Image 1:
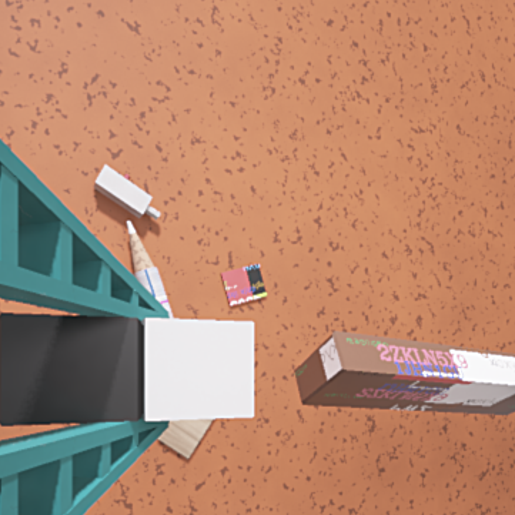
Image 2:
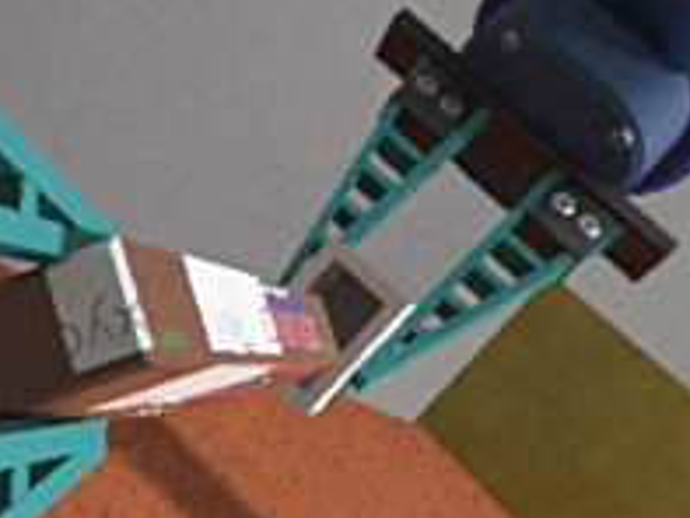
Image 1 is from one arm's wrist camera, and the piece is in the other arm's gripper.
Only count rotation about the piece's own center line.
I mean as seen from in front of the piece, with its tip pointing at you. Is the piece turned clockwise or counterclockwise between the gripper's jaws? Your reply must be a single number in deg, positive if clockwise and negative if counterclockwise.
20
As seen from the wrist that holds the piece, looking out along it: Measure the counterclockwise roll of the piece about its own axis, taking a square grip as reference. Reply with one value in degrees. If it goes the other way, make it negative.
20
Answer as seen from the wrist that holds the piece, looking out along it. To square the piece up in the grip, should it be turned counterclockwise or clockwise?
Clockwise
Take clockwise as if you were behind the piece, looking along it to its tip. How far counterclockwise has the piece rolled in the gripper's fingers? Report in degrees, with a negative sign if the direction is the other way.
20
